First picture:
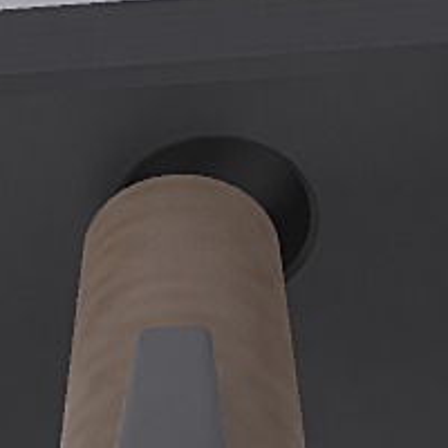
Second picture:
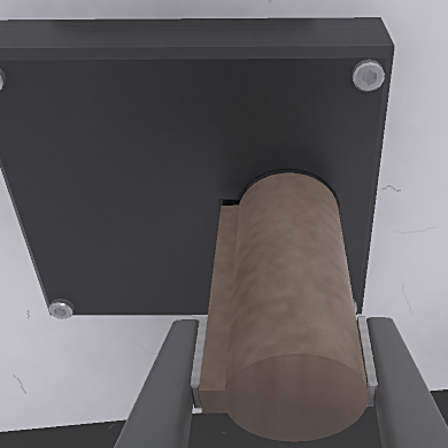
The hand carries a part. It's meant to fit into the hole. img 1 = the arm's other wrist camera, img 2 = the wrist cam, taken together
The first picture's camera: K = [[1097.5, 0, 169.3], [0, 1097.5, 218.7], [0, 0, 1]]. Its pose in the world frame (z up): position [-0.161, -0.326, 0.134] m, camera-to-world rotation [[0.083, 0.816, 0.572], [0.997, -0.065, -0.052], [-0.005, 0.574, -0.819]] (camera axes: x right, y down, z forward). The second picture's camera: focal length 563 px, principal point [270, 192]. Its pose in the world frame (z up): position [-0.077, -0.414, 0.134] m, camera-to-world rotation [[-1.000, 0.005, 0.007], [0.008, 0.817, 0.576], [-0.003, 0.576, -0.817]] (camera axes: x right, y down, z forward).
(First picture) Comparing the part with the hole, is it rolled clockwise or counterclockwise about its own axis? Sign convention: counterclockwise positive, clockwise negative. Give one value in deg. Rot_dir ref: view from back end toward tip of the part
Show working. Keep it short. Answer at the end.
Across its tip, its midline runs from [85, 264] to [278, 249]
Matched to the hole, that would run from [85, 263] to [278, 250]
So it's rolled about 1° counterclockwise
So: 1
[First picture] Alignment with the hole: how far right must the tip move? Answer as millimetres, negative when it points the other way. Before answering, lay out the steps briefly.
Tip at [181, 257], hole at [213, 225]
Gap along the axis ≈ 6.2 mm
Pushed straight in, it lands at [181, 227]
Its miss has a component of 32.7 px left
Scale that way ≈ 7.88 px/mm
Offset = 32.7 / 7.88 = 4.1 mm
So: 4.1
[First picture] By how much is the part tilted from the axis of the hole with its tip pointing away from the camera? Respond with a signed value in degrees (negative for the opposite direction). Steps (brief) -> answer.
Tip at [181, 257]
10 mm back along its center line: [181, 309]
If it were straight, that would be at [181, 309]
The difference has a component of 0.2 px towards the camera
At about 6.71 px/mm, that's 0.2 / 6.71 = 0.0 mm
Its back end leans asin(0.0 / 10) = 0° that way
So: 0
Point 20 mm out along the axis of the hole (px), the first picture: [218, 329]
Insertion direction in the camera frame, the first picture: [0.01, -0.57, 0.82]
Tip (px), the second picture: [288, 214]
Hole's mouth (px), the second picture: [287, 212]
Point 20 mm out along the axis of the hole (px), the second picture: [289, 267]
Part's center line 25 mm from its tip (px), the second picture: [291, 289]
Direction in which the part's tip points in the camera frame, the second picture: [0.00, -0.58, 0.82]
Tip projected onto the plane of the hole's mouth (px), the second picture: [287, 199]
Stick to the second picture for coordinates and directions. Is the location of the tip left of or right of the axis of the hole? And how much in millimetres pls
0.2 mm right
